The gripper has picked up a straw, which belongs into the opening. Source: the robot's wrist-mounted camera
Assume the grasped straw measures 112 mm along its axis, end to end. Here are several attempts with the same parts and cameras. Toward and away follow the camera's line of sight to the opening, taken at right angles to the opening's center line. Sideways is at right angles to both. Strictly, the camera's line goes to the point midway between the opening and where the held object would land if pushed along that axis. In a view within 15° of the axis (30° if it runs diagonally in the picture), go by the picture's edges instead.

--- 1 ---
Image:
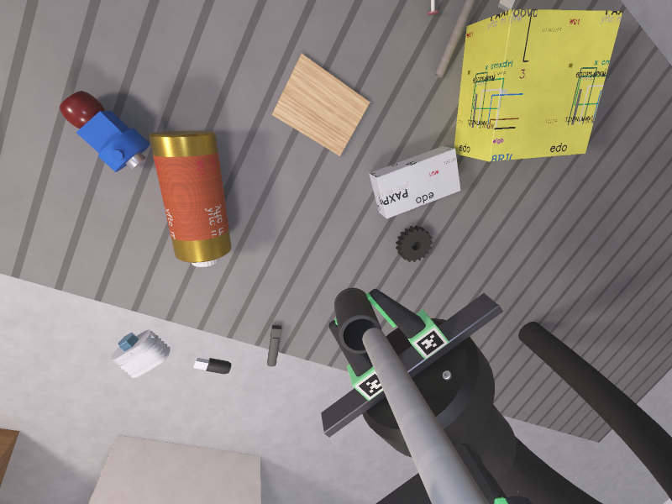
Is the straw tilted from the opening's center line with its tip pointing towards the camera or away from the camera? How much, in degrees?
away, 5.9°
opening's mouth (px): x=360, y=335

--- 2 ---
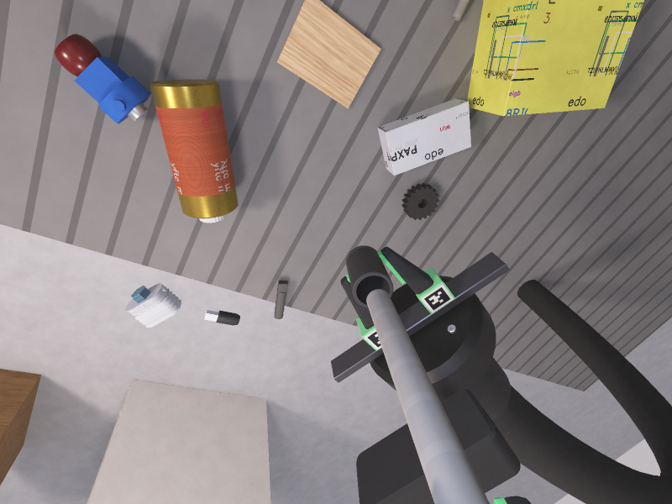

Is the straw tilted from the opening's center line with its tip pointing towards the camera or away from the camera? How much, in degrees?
away, 1.0°
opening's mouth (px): x=373, y=290

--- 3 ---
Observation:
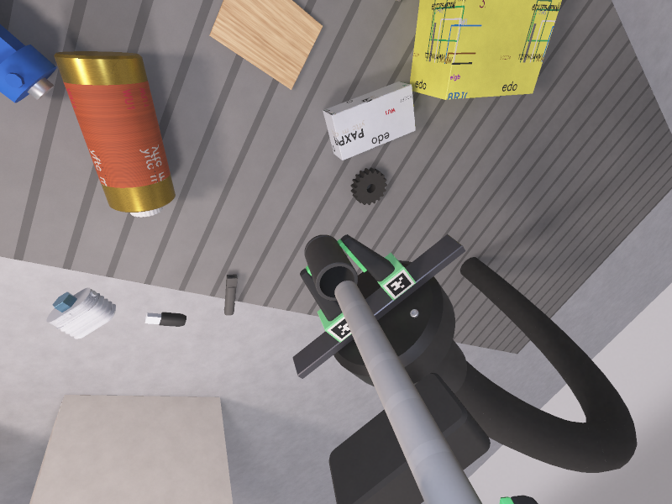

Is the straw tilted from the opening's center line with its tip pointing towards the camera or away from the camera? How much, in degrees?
0.0°
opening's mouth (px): x=337, y=282

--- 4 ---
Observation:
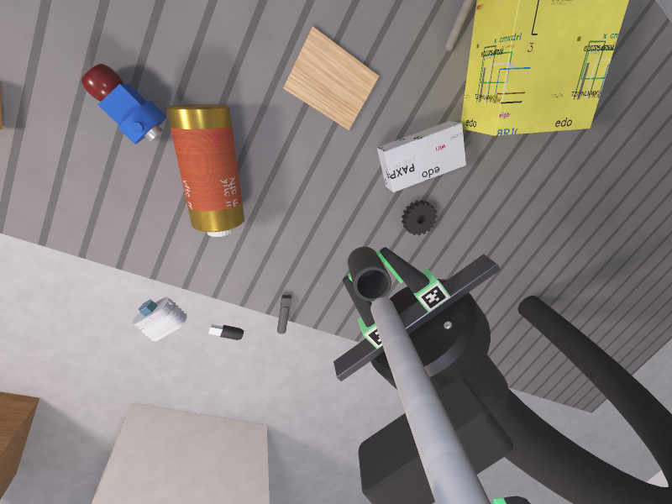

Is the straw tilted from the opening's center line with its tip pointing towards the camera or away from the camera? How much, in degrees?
0.0°
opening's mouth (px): x=372, y=284
